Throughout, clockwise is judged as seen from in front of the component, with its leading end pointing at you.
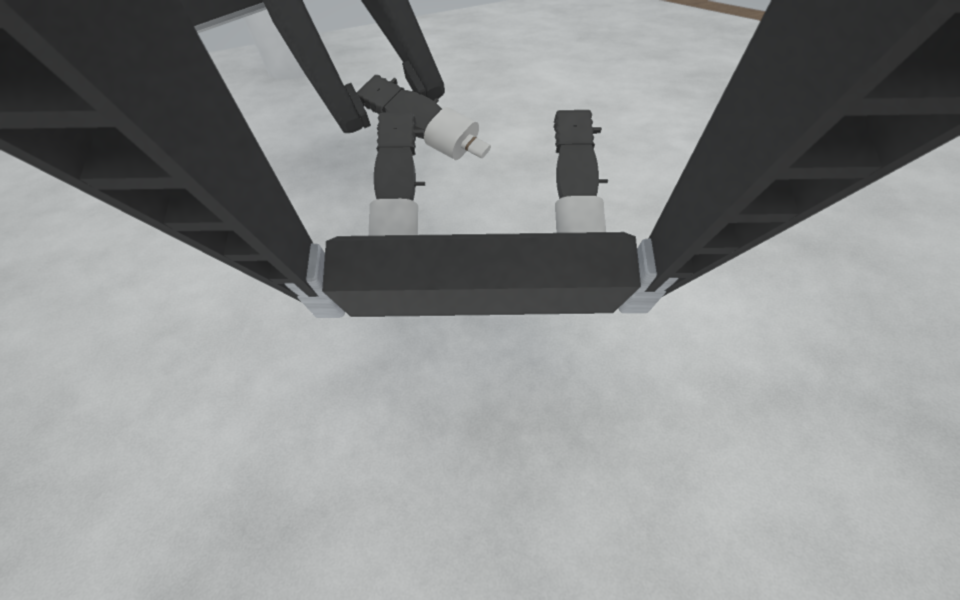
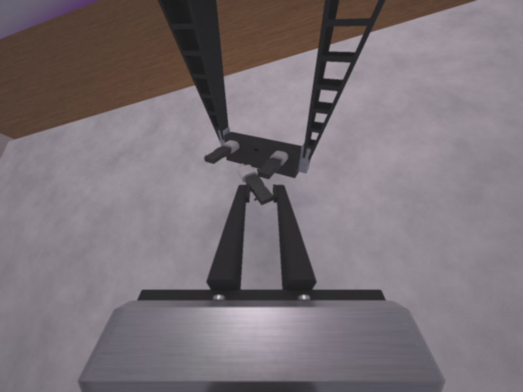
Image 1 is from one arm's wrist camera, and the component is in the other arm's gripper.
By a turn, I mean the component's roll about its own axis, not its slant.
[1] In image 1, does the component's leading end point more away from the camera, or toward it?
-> toward
